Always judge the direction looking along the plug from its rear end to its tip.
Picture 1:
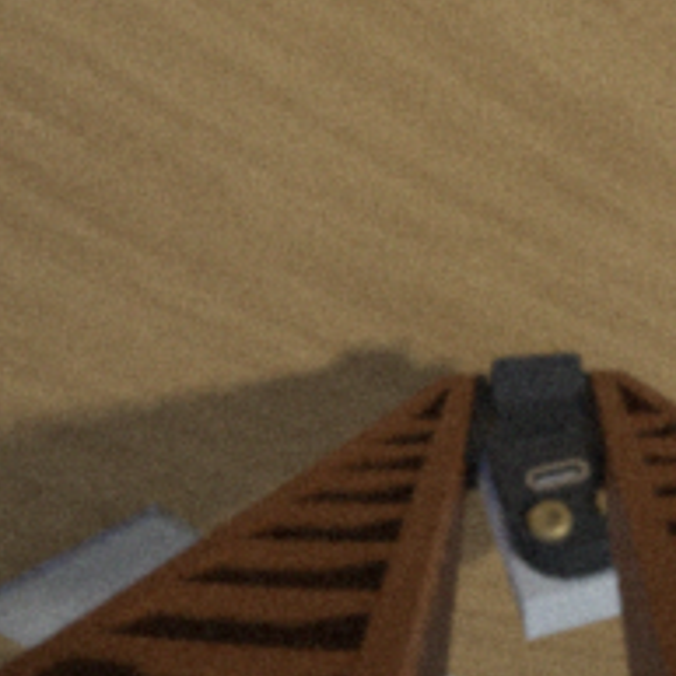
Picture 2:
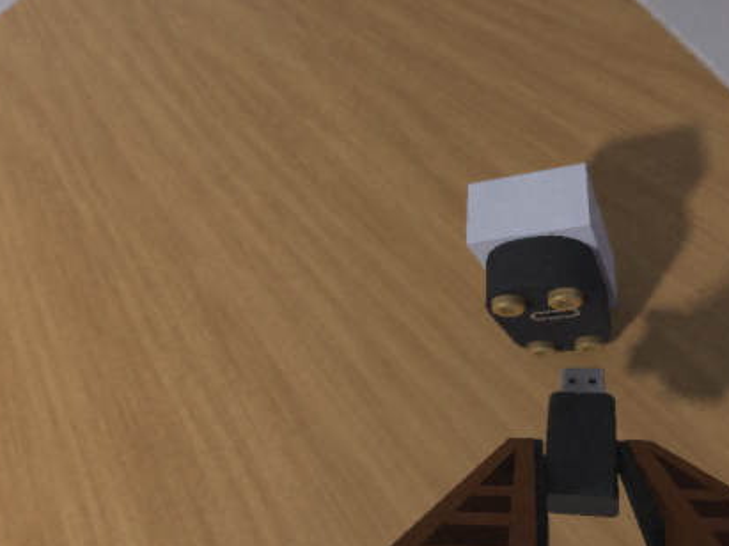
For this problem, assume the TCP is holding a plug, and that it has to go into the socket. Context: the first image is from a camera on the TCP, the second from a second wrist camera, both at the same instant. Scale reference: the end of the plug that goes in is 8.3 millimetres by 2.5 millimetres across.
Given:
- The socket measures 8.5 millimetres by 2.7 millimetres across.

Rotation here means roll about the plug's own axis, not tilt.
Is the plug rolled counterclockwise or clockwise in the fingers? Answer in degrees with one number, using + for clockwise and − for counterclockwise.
-4.8
